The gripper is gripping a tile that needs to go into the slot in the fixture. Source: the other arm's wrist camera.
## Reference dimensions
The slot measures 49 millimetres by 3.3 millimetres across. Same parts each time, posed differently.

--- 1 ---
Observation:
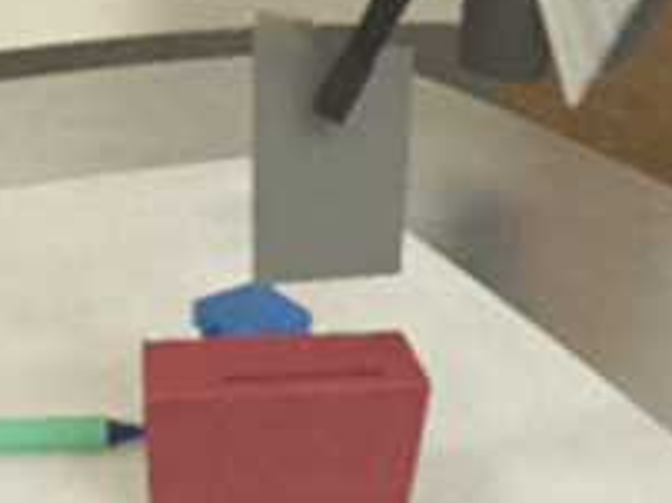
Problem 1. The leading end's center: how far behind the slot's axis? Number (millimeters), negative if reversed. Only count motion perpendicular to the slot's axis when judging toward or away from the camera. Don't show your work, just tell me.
12.8

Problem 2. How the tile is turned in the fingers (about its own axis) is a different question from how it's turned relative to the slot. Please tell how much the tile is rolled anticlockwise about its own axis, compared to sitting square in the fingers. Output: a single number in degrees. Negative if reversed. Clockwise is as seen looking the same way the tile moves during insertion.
30

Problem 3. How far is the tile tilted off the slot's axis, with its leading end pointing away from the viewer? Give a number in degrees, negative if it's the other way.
-9

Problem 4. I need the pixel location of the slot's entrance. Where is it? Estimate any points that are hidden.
(305, 375)

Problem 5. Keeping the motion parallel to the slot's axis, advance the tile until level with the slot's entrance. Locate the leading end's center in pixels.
(321, 354)

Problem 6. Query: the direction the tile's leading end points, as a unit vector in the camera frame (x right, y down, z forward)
[0.01, 0.92, 0.38]

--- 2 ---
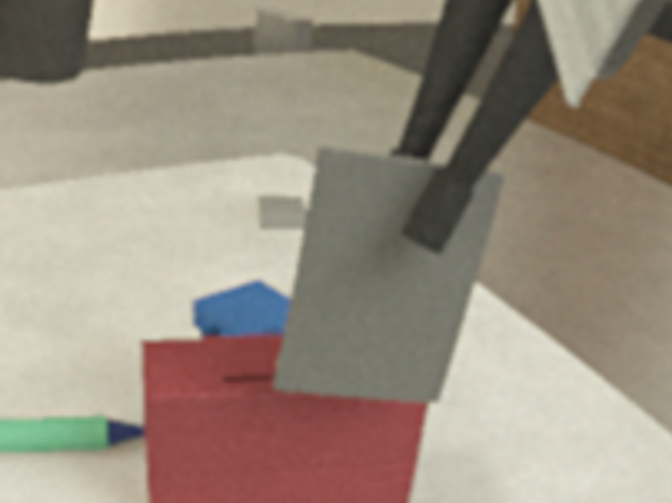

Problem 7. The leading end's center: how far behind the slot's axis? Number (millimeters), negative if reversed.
-15.9

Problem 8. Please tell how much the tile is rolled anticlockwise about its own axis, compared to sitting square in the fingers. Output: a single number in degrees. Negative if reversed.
-30

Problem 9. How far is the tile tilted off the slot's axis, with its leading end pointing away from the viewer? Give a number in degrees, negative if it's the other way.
-2

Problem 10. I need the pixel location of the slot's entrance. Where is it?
(305, 375)

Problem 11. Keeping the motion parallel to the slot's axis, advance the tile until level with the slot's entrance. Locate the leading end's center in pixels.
(355, 411)

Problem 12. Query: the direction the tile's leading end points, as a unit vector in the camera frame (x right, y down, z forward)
[-0.12, 0.85, 0.51]

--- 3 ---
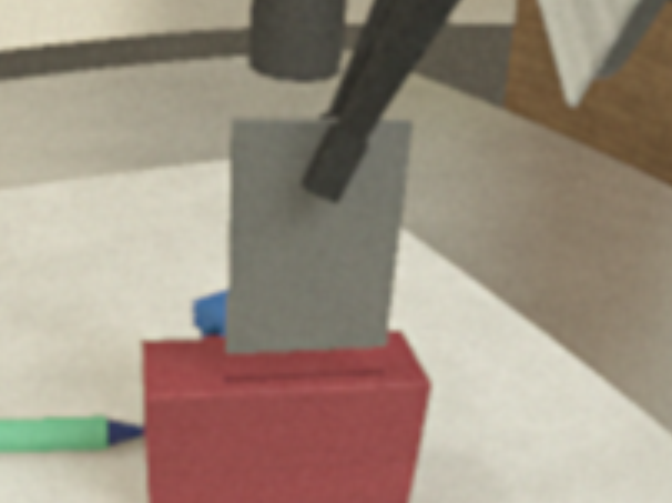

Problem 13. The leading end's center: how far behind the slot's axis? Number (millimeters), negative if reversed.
0.0

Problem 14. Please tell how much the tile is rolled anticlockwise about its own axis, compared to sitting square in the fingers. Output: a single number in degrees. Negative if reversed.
0

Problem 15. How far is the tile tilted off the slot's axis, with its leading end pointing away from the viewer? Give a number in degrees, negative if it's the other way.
0

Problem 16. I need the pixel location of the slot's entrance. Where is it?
(305, 375)

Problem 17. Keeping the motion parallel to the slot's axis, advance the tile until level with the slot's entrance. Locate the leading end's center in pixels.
(305, 375)

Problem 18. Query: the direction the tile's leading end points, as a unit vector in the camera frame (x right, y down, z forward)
[-0.01, 0.85, 0.52]

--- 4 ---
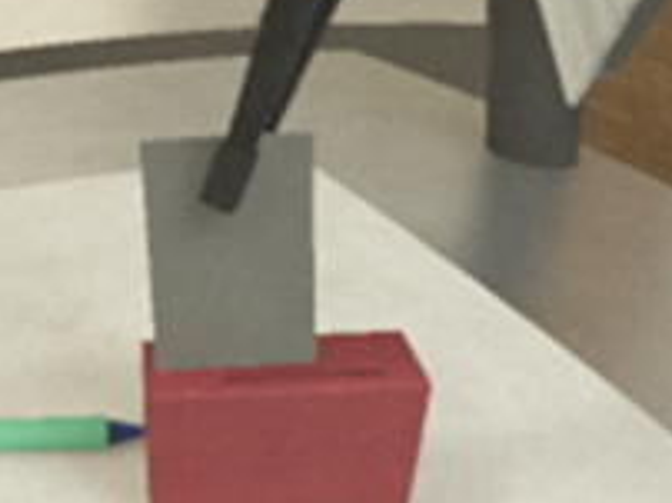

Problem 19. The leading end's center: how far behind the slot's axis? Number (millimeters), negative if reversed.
0.9

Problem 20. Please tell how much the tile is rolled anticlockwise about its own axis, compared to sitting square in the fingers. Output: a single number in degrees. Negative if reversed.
23

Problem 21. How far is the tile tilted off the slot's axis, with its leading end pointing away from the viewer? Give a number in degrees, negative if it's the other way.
-9

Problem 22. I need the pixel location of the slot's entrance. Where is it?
(305, 375)

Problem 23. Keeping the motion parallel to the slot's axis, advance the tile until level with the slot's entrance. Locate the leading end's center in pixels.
(235, 369)

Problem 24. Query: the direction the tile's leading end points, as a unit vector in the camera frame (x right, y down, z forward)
[0.05, 0.92, 0.39]

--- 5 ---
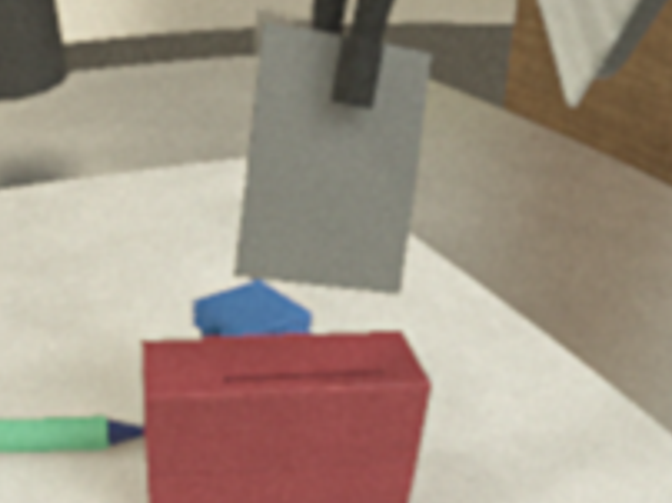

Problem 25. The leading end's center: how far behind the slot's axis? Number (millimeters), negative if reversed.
-5.3

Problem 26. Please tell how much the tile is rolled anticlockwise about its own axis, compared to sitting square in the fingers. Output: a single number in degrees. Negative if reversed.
-28

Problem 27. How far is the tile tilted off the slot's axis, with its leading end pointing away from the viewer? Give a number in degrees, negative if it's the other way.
-22

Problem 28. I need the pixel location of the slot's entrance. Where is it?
(305, 375)

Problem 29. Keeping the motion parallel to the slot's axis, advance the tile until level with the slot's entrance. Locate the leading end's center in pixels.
(310, 385)

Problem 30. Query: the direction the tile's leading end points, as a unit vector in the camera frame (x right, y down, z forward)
[-0.12, 0.98, 0.18]

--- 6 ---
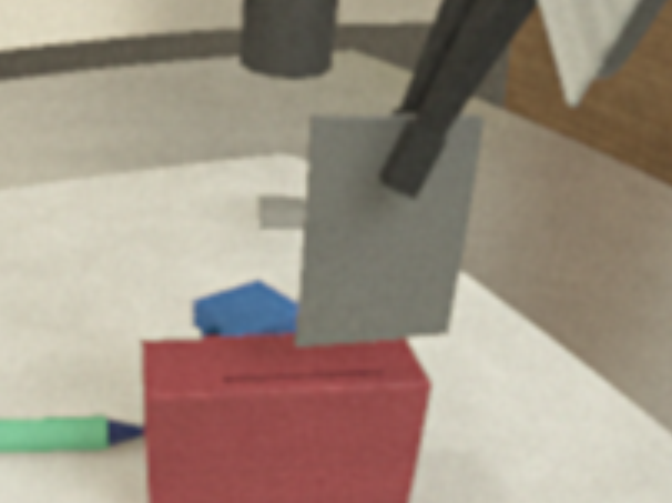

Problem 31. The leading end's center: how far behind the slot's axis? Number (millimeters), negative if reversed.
5.5

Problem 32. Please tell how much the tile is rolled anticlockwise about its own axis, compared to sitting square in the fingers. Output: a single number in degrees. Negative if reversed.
0

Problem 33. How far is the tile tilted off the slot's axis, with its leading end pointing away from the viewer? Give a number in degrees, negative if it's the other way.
2

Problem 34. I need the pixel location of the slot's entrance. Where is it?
(305, 375)

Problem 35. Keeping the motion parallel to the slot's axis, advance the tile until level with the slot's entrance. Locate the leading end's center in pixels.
(369, 372)

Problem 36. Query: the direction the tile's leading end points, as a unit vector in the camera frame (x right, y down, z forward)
[-0.01, 0.83, 0.56]

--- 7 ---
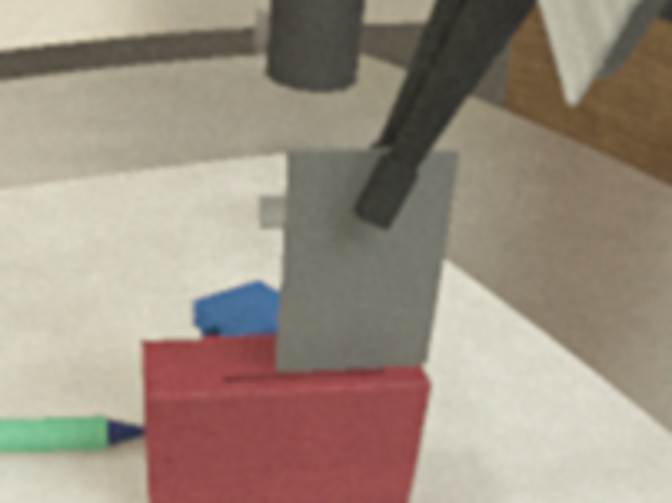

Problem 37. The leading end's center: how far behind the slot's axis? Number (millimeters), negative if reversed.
6.6

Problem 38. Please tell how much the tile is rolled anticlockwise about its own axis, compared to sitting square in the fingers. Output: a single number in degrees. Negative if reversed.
0

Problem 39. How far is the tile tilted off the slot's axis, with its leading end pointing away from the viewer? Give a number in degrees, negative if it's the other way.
0

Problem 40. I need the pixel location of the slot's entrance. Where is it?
(305, 375)

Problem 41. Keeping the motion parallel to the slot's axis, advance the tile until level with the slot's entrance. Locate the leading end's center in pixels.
(352, 368)

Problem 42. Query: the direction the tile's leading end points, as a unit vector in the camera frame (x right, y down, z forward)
[-0.01, 0.85, 0.52]

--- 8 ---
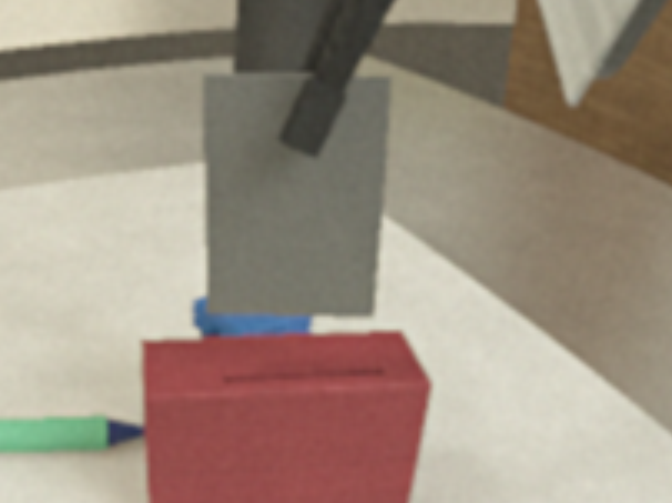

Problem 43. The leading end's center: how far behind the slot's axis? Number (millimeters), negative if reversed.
-1.3

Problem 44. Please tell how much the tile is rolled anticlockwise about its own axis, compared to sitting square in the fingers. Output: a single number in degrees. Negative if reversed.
-11

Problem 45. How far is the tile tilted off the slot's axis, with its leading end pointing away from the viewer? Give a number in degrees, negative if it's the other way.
-1

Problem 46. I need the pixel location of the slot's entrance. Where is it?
(305, 375)

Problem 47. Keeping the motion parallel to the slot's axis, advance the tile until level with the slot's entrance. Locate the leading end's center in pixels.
(286, 376)

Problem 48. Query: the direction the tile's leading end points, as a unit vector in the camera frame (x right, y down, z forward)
[0.02, 0.86, 0.50]
